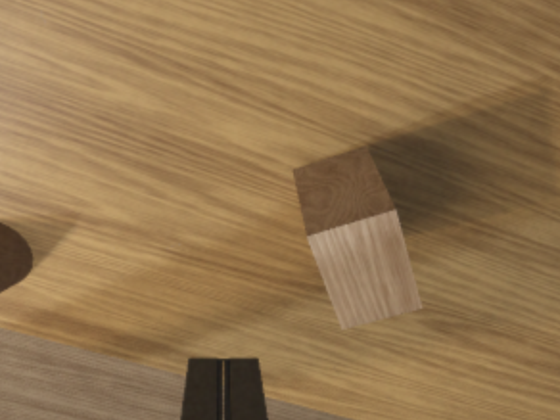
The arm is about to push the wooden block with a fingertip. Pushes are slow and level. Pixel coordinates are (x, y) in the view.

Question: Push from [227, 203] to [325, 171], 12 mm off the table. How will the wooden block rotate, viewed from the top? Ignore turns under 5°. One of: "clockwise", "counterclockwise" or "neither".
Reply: clockwise
